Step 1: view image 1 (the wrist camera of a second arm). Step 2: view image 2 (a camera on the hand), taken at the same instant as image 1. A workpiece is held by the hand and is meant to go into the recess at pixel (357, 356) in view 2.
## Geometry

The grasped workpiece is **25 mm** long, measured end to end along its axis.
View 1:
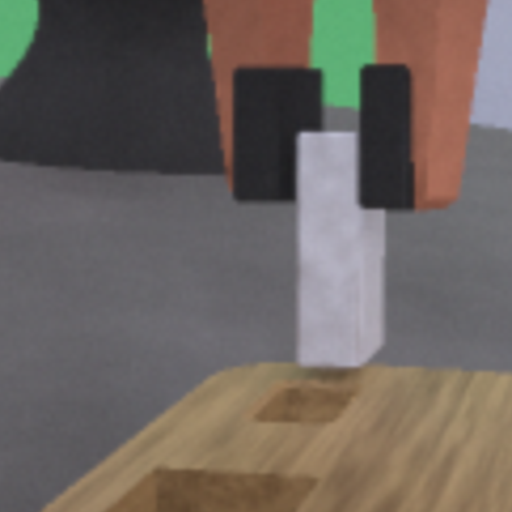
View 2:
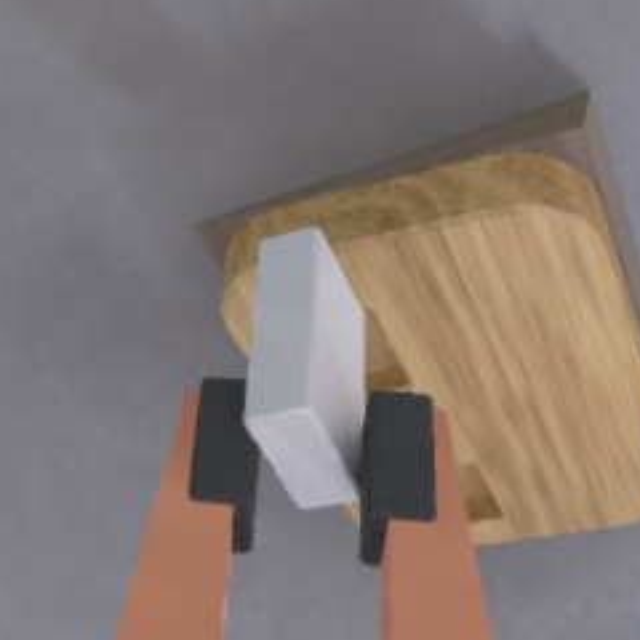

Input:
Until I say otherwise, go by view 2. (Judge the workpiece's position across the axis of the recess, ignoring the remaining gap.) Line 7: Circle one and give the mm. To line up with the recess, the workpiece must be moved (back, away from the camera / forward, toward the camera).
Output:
Back, away from the camera, 15.7 mm
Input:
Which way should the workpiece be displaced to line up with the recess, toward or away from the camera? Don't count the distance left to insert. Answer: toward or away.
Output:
away
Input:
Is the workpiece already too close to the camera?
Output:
Yes
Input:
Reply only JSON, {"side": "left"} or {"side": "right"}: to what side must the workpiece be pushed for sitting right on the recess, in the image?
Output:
{"side": "right"}
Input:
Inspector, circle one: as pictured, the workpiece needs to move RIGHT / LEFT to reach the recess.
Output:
Right
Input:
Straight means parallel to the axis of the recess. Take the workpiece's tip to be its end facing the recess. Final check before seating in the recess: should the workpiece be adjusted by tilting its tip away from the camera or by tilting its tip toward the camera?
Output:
It should be adjusted by tilting its tip 3° toward the camera.
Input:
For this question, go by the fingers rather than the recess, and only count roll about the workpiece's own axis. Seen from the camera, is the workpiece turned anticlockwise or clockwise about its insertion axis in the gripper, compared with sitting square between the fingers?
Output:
Anticlockwise
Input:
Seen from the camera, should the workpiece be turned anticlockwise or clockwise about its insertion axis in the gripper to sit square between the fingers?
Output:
Clockwise
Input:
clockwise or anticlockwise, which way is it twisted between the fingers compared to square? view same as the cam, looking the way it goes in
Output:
anticlockwise
